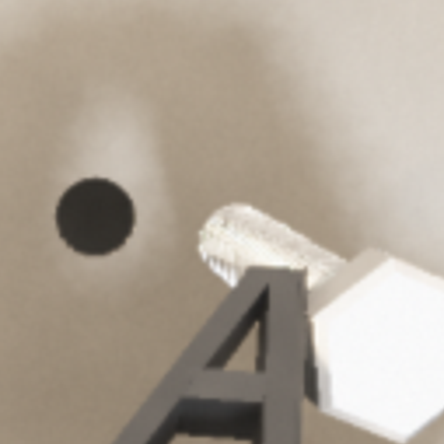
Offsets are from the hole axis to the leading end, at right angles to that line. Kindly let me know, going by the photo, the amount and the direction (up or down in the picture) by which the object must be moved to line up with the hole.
Up, 0.9 mm

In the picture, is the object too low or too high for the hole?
It's too low in the picture.

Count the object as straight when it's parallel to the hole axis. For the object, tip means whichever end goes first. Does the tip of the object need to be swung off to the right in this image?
Yes.

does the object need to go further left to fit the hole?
yes

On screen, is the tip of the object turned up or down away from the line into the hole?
up
